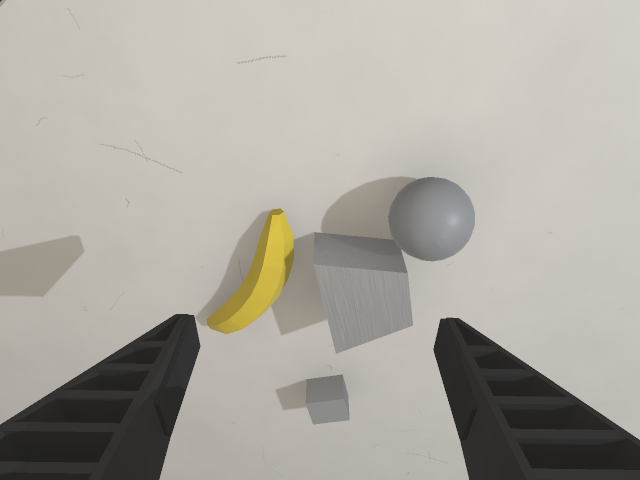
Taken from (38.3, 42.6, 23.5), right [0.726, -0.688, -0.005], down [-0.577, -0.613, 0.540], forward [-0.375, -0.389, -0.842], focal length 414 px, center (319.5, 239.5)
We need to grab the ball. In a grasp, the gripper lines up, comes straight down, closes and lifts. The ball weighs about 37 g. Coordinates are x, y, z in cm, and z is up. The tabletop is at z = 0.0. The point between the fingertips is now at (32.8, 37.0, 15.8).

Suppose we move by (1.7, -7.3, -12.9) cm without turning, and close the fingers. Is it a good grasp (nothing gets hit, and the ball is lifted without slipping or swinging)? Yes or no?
Yes

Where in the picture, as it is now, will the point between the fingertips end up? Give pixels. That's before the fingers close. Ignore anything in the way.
(428, 221)

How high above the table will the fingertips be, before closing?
2.9 cm

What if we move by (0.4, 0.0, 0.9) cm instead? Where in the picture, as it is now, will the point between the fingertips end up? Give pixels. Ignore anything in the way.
(328, 352)

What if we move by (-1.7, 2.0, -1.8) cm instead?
(228, 278)

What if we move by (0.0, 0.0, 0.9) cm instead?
(316, 359)

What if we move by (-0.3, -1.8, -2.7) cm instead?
(349, 305)

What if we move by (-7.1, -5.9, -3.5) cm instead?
(293, 422)

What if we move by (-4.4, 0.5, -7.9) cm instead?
(240, 247)
